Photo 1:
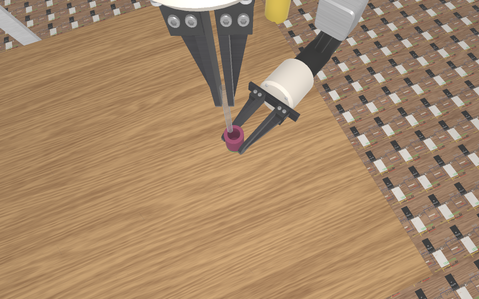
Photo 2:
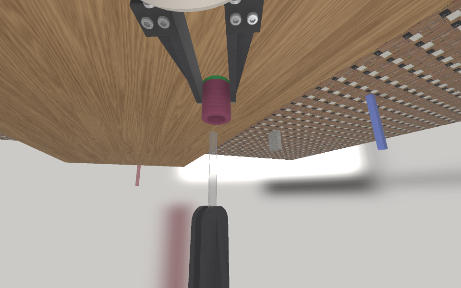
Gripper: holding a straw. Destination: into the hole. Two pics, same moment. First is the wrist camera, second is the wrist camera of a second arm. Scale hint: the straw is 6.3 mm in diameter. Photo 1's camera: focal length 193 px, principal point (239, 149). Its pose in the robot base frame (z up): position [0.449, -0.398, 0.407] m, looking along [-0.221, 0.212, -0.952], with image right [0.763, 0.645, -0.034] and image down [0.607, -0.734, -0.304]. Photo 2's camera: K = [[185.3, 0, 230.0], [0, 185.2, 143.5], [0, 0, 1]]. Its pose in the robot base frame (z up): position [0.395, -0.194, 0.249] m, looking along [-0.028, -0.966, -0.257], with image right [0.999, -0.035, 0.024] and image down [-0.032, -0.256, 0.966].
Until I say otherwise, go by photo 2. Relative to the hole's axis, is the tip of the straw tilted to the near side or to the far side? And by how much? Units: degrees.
0.1° to the far side

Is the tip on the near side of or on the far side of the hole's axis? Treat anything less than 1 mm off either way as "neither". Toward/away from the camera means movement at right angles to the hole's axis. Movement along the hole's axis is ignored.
Far side
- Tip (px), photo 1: (230, 130)
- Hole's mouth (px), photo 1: (233, 134)
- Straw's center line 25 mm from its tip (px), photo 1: (228, 120)
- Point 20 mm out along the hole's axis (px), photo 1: (232, 126)
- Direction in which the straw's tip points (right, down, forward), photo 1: [0.02, 0.33, 0.94]
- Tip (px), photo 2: (213, 132)
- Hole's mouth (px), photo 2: (216, 119)
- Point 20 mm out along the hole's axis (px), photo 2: (216, 142)
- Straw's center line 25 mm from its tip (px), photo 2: (212, 162)
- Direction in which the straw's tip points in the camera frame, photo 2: [-0.02, -0.96, 0.28]
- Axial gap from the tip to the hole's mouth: 11 mm
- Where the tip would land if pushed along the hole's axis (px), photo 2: (213, 120)
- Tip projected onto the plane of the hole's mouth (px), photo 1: (230, 134)

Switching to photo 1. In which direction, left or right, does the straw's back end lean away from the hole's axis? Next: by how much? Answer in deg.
0.1° right
